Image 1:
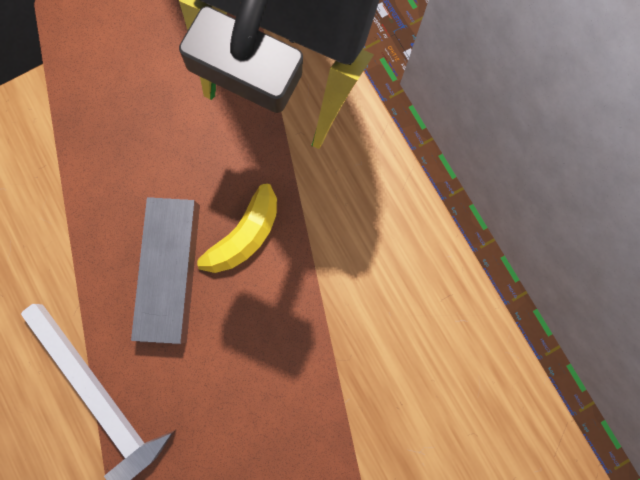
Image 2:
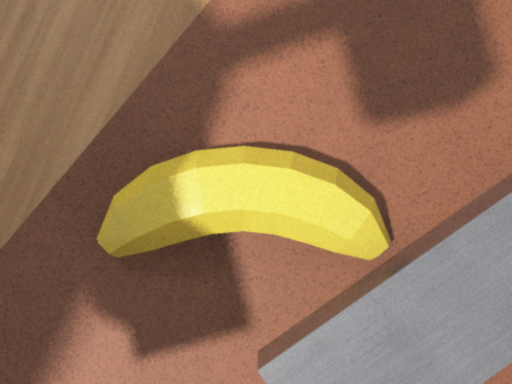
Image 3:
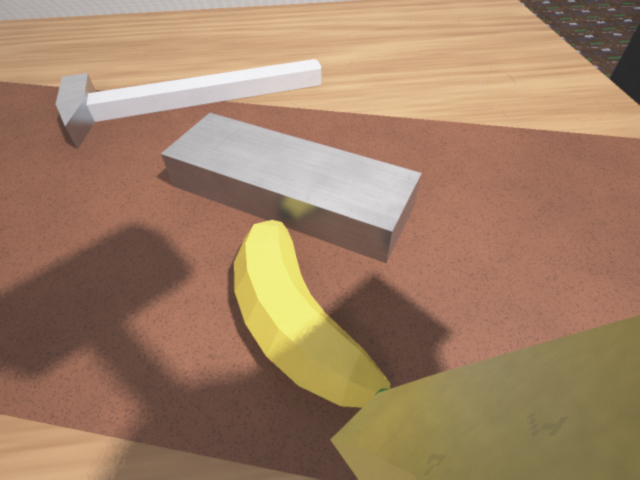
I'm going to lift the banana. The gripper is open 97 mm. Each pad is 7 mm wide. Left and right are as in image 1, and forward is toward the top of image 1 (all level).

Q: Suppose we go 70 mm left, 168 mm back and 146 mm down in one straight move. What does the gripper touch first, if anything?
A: The steel block
